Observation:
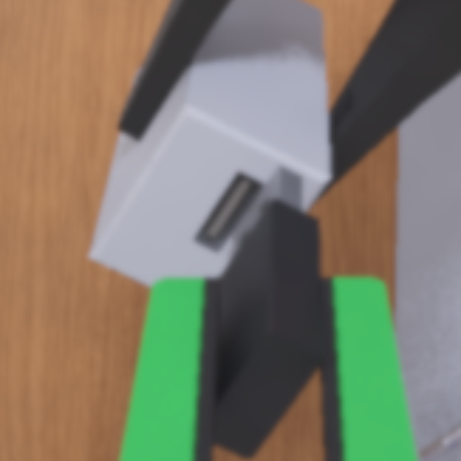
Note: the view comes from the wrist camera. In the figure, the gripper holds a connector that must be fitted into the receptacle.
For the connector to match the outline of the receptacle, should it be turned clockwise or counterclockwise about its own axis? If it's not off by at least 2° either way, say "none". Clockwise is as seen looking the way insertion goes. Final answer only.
none
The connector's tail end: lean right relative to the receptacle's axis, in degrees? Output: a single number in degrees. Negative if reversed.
0
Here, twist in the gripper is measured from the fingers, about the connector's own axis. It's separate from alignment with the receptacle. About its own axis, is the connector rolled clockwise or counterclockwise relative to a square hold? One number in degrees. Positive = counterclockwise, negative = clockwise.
-30
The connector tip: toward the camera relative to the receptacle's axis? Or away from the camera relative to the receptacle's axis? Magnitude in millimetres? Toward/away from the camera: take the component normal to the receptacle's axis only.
4.5 mm toward
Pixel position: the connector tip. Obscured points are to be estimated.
x=267, y=204
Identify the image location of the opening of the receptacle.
x=228, y=212
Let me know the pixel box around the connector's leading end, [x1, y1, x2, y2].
[232, 163, 303, 244]
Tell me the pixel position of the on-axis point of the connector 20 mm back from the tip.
x=263, y=301
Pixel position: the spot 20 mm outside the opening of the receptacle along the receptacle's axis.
x=220, y=307
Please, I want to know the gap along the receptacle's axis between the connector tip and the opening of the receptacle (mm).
3.7
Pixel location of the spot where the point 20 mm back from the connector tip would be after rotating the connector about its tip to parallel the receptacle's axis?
x=263, y=301
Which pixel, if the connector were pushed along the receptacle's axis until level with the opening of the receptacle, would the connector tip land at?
x=267, y=188
